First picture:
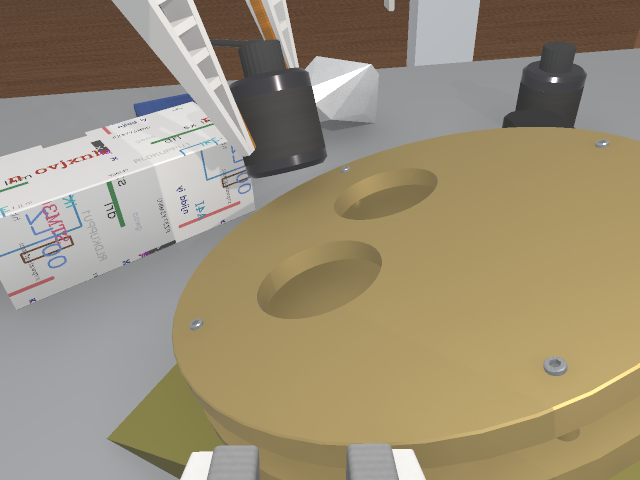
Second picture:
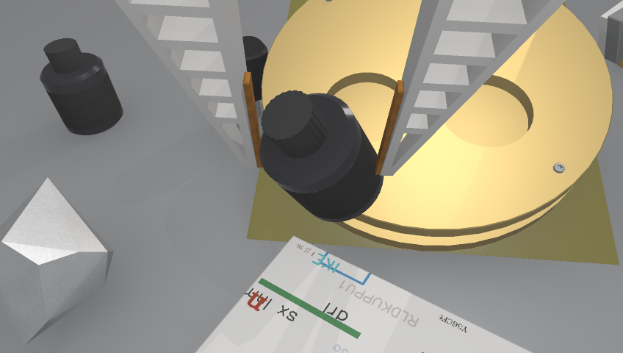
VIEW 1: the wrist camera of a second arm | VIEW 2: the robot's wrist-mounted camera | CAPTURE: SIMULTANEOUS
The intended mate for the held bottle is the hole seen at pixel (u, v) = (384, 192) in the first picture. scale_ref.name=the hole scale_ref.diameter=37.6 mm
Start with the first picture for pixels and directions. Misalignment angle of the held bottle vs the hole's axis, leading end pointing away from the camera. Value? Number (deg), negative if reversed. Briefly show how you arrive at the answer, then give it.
If it were straight, the held bottle would be seen about 72° from end-on
It's seen about 87° from end-on
Its tail end leans 87 - 72 = 15° farther from the camera, so its leading end points closer to the camera
Answer: -15

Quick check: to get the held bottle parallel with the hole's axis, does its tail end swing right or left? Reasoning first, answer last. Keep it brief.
Leading end at (288, 169)
30 mm back along its center line: (270, 94)
If it were straight, that would be at (261, 98)
The difference has a component of 8.4 px right
At about 2.61 px/mm, that's 8.4 / 2.61 = 3.2 mm
Its tail end leans asin(3.2 / 30) = 6° that way, so its leading end points left
Answer: Left

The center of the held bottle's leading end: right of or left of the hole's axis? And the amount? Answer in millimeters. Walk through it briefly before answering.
Leading end at (288, 169), hole at (384, 192)
Gap along the axis ≈ 9.7 mm
Pushed straight in, it lands at (296, 191)
Its miss has a component of 82.4 px left
Scale that way ≈ 2.63 px/mm
Offset = 82.4 / 2.63 = 31.3 mm
Answer: 31.3 mm left

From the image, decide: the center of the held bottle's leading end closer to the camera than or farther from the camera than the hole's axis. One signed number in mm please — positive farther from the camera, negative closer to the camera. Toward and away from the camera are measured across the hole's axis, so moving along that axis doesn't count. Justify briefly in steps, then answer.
The first picture: leading end at (288, 169), hole at (384, 192)
The second picture: leading end at (342, 182), hole at (365, 105)
Let g be the gap along the axis, d the offset away from the first picture's camera, and s the offset to the right in the first picture
s ≈ -31.3 mm
In the first picture it looks 19.7 mm out along the axis: 0.91 g + 0.4 d + 0.04 s = 19.7
In the second picture it looks -8.8 mm across the axis (right is positive): -0.85 d - 0.53 s = -8.8
Solving: g = 9.9 mm, d = 29.9 mm
Answer: 29.9
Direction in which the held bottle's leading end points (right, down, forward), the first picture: [0.22, 0.96, 0.18]
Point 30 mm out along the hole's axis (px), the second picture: (365, 57)
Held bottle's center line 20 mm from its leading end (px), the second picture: (322, 158)
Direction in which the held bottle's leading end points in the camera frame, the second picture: [0.38, 0.41, 0.83]
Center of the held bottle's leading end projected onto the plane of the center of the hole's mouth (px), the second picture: (343, 193)

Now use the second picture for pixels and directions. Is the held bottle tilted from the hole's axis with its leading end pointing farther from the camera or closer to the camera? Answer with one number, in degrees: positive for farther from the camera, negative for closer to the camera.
2

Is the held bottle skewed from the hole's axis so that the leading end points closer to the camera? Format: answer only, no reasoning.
No

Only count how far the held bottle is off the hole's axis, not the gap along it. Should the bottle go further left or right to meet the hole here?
right

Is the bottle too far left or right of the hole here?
left
